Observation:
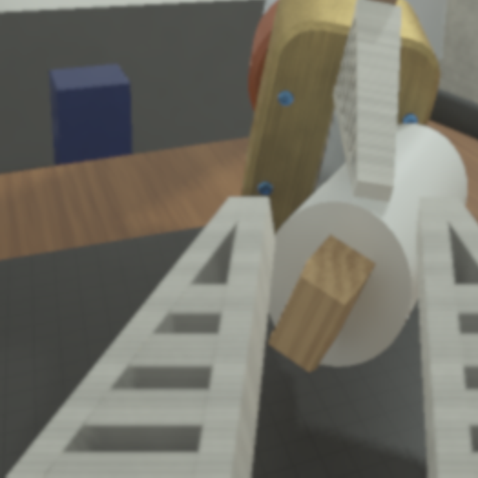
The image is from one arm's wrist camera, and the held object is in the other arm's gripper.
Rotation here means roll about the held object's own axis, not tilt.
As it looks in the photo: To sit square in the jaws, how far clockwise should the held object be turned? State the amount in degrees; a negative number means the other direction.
-9.7

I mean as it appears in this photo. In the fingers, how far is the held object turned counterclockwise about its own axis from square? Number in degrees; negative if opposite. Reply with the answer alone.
-9.7
